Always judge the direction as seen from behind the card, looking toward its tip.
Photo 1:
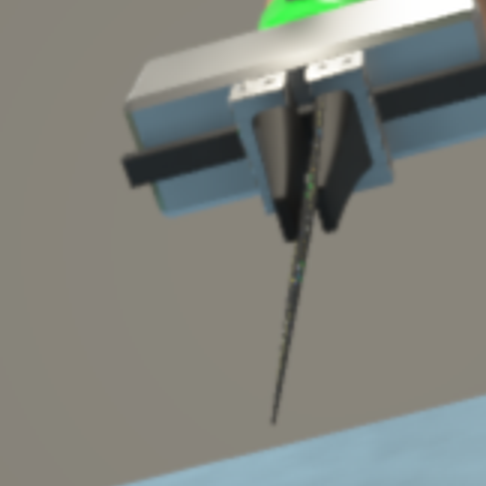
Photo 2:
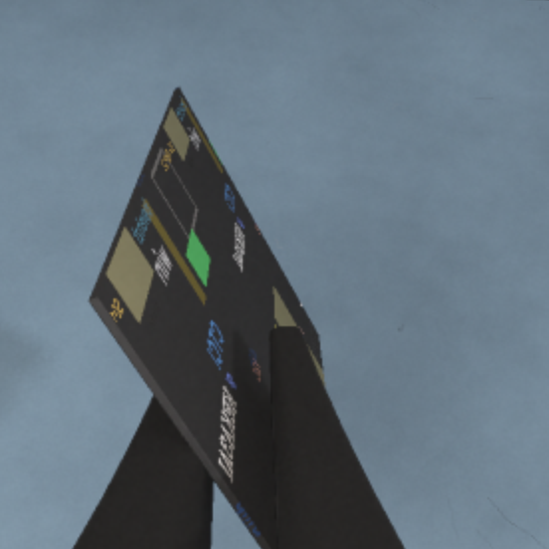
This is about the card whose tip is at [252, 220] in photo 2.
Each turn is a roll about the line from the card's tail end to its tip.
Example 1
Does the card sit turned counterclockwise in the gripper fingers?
yes

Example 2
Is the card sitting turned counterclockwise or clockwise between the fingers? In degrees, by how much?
counterclockwise, 26 deg
